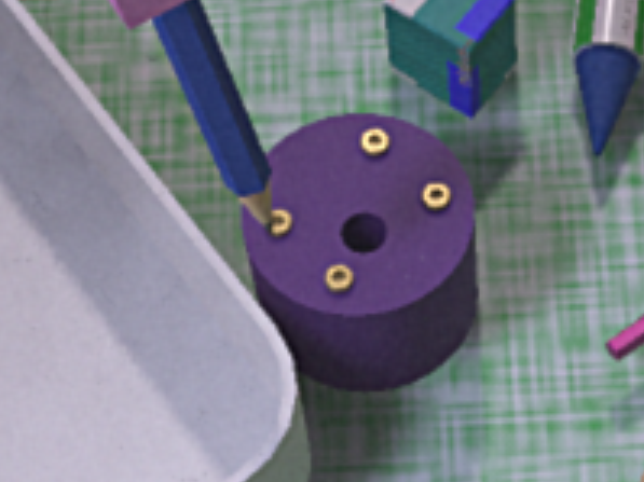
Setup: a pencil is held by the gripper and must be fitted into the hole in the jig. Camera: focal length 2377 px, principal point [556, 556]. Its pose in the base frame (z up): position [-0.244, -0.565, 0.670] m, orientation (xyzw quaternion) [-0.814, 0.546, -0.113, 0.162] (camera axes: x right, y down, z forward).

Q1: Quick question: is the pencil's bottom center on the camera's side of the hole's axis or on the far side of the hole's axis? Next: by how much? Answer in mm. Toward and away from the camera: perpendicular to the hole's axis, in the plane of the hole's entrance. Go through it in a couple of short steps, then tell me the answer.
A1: Bottom at [271, 231], hole at [363, 232]
Gap along the axis ≈ 26.6 mm
Pushed straight in, it lands at [285, 297]
Its miss has a component of 51.9 px towards the camera
Scale that way ≈ 4.22 px/mm
Offset = 51.9 / 4.22 = 12.3 mm
Answer: Camera's side, 12.3 mm
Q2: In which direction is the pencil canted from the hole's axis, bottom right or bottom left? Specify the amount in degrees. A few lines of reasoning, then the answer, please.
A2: Bottom at [271, 231]
50 mm back along its center line: [199, 63]
If it were straight, that would be at [242, 85]
The difference has a component of 39.4 px left
At about 5.69 px/mm, that's 39.4 / 5.69 = 6.9 mm
Its upper end leans asin(6.9 / 50) = 8° that way, so its bottom points right
Answer: Right, 8°
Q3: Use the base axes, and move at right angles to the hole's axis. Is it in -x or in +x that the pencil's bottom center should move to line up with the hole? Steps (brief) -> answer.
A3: Move right ≈ 18.3 mm, along [0.54, -0.84, 0.00]
Move away from the camera ≈ 12.3 mm, along [0.84, 0.54, 0.00]
x: 18.3 × 0.54 + 12.3 × 0.84 = 20.2 mm
Answer: +x
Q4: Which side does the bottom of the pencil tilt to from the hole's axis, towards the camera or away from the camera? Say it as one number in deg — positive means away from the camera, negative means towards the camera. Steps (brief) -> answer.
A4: Bottom at [271, 231]
50 mm back along its center line: [199, 63]
If it were straight, that would be at [242, 85]
The difference has a component of 31.8 px away from the camera
At about 4.76 px/mm, that's 31.8 / 4.76 = 6.7 mm
Its upper end leans asin(6.7 / 50) = 8° that way, so its bottom points towards the camera
Answer: -8
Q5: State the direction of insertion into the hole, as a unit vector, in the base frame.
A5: [0.00, 0.00, -1.00]
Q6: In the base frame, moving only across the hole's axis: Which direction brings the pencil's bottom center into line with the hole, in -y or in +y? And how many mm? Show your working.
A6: Move right ≈ 18.3 mm, along [0.54, -0.84, 0.00]
Move away from the camera ≈ 12.3 mm, along [0.84, 0.54, 0.00]
y: 18.3 × -0.84 + 12.3 × 0.54 = -8.7 mm
Answer: -y, 8.7 mm
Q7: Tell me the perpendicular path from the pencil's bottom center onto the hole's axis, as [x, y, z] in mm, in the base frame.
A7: [20.2, -8.7, 0.0]
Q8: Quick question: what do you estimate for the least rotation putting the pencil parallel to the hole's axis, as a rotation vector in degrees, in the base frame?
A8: [11, -2, 0]
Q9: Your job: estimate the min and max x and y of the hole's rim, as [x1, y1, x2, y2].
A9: [340, 212, 387, 253]
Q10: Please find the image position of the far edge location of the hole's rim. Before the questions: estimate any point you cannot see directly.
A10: [360, 212]
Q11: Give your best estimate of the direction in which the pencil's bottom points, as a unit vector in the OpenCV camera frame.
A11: [0.15, 0.48, 0.86]
